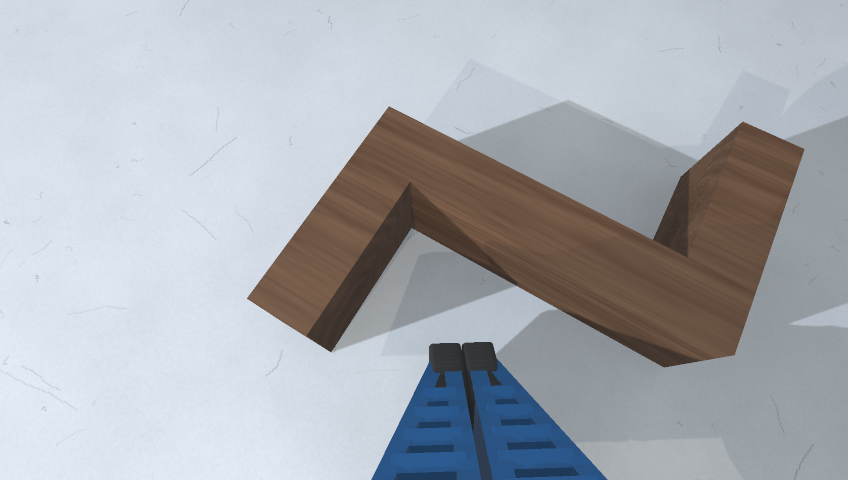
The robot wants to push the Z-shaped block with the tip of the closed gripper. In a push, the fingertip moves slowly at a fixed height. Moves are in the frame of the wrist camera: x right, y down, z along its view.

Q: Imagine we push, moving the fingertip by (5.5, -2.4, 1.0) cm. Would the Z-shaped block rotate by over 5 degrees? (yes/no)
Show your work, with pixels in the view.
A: The push goes from (460, 374) to (674, 270).
In the view, it goes mostly right.
The center of mass is at (530, 240). Projected to the push's height, it's at (525, 247).
The push's line passes below the center of mass.
Pushing right, below the center of mass, turns it counterclockwise.
Answer: yes
